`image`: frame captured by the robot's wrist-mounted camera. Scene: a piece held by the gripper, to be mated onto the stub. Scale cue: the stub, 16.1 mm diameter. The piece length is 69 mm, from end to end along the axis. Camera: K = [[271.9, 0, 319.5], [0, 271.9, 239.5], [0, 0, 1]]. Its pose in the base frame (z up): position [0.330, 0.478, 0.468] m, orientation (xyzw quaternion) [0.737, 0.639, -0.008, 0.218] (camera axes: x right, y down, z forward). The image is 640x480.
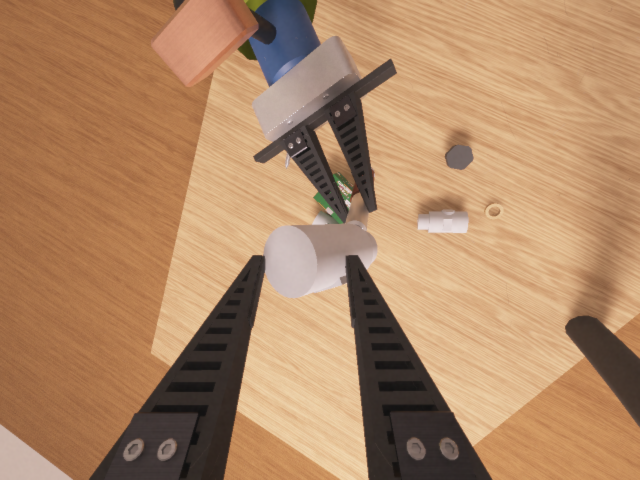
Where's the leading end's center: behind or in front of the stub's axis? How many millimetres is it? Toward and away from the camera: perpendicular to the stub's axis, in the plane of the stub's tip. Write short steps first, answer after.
Leading end at [360, 248], stub at [354, 232]
Gap along the axis ≈ 14.0 mm
Pushed straight on, it lands at [361, 237]
Its miss has a component of 4.4 px away from the viewer
Scale that way ≈ 1.25 px/mm
Offset = 4.4 / 1.25 = 3.5 mm
Final answer: Behind, 3.5 mm
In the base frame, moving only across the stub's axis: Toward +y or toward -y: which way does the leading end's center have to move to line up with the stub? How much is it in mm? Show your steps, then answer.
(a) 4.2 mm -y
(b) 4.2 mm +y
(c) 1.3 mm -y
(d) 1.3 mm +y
Move to the right ≈ -5.6 mm, along [0.30, 0.95, -0.11]
Move away from the viewer ≈ -3.5 mm, along [0.93, -0.32, -0.18]
y: -5.6 × 0.95 + -3.5 × -0.32 = -4.2 mm
Final answer: a
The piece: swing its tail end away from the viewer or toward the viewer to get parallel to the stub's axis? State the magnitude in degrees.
Away, 21°
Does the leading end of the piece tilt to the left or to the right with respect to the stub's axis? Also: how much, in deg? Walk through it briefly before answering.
Leading end at [360, 248]
50 mm back along its center line: [314, 257]
If it were straight, that would be at [352, 300]
The difference has a component of 45.3 px to the left
At about 1.98 px/mm, that's 45.3 / 1.98 = 22.9 mm
Its tail end leans asin(22.9 / 50) = 27° that way, so its leading end points to the right
Final answer: Right, 27°
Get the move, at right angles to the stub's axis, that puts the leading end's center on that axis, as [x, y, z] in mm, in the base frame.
[-5.0, -4.2, 1.3]
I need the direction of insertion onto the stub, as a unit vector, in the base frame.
[-0.21, -0.05, -0.98]
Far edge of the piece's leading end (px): [354, 265]
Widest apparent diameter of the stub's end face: 17 px
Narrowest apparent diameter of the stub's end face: 15 px
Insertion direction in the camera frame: [0.20, -0.50, 0.84]
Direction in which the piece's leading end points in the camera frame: [0.59, -0.06, 0.80]
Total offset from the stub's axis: 6.6 mm
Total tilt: 34°
